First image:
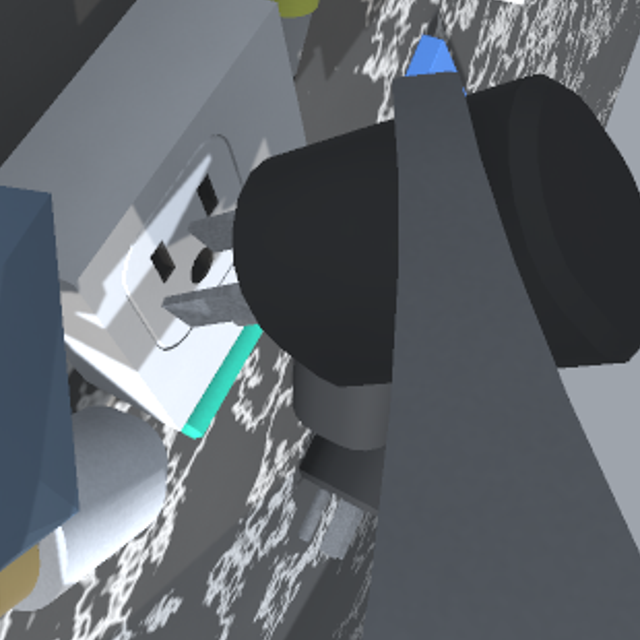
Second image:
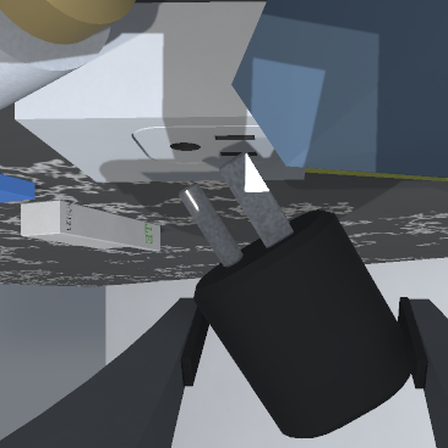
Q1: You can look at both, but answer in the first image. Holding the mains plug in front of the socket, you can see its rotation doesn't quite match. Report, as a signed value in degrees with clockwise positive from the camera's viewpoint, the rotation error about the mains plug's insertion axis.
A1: -2 degrees
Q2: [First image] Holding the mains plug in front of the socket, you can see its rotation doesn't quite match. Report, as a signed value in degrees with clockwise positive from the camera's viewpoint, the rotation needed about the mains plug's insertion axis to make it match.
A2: +2 degrees
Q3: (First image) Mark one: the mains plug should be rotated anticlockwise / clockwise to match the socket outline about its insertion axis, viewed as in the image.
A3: clockwise
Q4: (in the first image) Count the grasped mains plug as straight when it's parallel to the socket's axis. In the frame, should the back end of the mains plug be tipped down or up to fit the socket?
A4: down
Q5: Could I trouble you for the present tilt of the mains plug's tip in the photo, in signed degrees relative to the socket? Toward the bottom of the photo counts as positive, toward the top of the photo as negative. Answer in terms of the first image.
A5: +25°
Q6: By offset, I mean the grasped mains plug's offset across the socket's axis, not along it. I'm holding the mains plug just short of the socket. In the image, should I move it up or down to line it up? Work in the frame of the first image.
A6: up
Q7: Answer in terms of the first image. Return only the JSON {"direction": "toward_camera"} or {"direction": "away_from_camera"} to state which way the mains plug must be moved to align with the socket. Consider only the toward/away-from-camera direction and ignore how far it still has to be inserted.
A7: {"direction": "away_from_camera"}
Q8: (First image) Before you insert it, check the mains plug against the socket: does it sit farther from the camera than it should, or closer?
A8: Closer
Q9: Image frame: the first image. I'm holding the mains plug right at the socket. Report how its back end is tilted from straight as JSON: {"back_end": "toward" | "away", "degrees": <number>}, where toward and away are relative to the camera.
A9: {"back_end": "toward", "degrees": 25}
